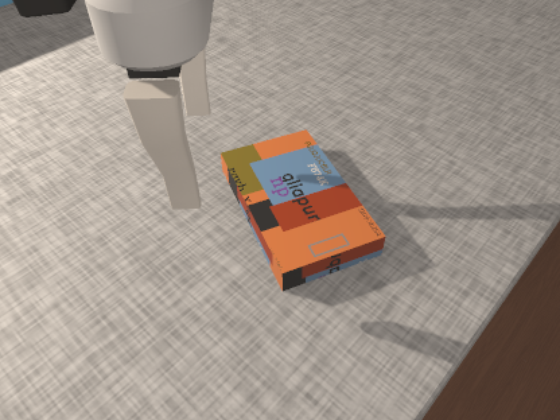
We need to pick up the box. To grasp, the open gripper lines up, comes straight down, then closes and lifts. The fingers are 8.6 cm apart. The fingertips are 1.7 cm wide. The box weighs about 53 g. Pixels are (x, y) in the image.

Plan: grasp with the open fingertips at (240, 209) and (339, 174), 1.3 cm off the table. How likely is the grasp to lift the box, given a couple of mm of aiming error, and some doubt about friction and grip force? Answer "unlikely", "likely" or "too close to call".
likely
